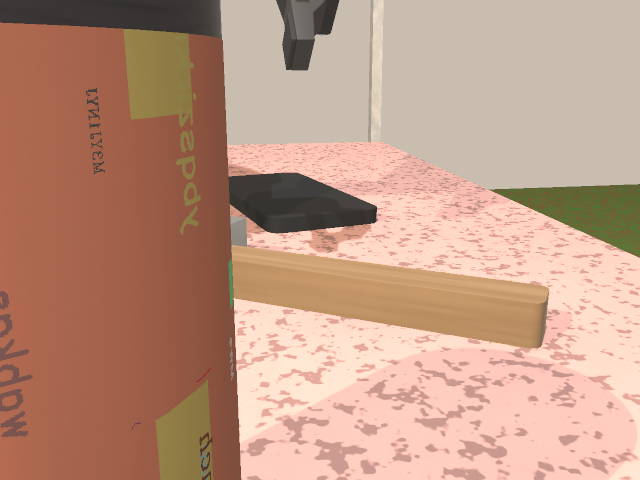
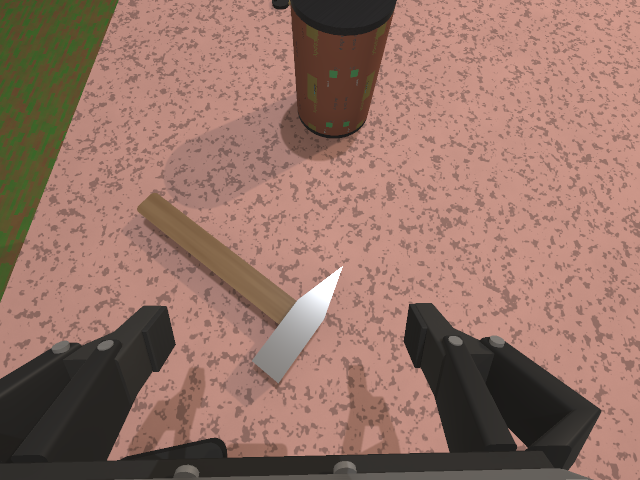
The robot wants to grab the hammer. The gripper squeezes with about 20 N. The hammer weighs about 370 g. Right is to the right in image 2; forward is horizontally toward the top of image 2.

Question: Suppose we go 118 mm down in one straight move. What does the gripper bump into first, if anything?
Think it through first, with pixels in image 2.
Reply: Path of the gripper's tip: (290, 324) to (300, 328)
Height above the table: 107 mm to -12 mm
After 100 mm, a finger hits the table at (378, 337).
Answer: The table
